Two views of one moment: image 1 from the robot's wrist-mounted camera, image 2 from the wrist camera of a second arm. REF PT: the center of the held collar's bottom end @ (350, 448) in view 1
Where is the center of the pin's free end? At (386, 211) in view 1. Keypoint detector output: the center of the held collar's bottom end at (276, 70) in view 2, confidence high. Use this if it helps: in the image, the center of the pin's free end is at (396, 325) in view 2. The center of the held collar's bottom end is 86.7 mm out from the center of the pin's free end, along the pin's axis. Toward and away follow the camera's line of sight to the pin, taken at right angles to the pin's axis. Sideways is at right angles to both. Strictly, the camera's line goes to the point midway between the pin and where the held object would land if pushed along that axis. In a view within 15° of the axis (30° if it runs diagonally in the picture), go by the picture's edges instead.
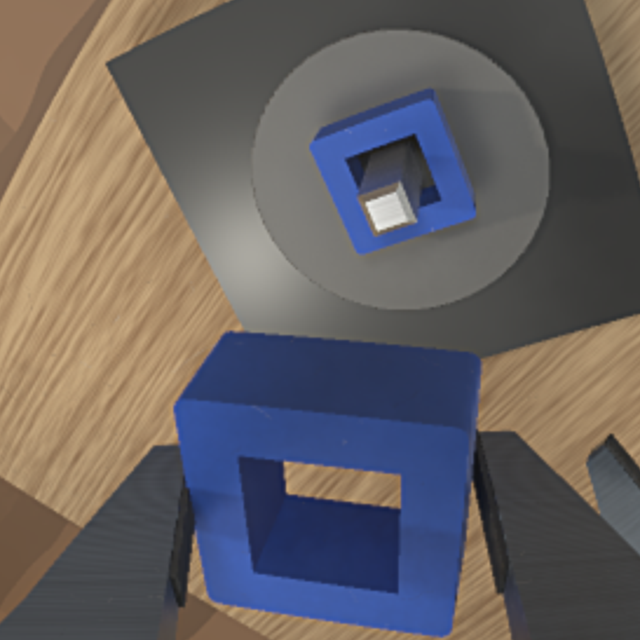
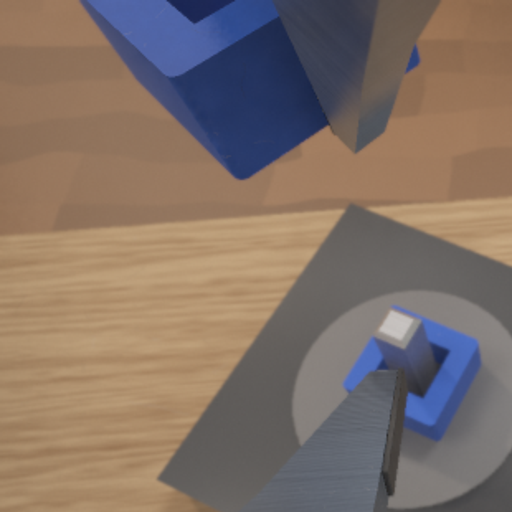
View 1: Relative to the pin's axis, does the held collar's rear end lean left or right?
Left

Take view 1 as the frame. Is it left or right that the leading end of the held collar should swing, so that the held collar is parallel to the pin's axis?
Left

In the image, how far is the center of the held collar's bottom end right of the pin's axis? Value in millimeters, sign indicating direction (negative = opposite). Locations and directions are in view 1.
1.9

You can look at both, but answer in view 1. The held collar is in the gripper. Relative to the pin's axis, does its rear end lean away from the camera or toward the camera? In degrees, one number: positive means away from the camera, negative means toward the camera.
2

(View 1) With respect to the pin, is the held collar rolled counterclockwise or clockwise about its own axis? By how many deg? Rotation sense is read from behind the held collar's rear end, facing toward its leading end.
22° clockwise

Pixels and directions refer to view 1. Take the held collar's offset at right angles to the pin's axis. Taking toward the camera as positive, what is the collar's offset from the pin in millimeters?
-2.7 mm

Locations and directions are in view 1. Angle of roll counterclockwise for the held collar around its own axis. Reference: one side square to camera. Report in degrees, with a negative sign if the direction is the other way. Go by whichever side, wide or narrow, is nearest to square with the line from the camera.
17
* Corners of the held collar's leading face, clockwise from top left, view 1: (220, 328), (483, 352), (464, 553), (244, 524)
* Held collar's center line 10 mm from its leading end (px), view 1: (332, 495)
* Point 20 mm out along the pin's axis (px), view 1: (379, 243)
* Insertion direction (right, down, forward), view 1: [0.10, -0.61, 0.79]
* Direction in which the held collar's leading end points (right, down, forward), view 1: [0.20, -0.61, 0.76]
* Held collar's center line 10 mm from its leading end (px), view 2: (244, 6)
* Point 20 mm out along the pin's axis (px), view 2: (381, 287)
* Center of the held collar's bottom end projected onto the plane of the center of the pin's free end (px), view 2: (390, 334)
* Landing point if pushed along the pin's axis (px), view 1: (392, 224)

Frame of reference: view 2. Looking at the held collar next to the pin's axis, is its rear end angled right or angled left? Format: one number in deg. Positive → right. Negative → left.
-3
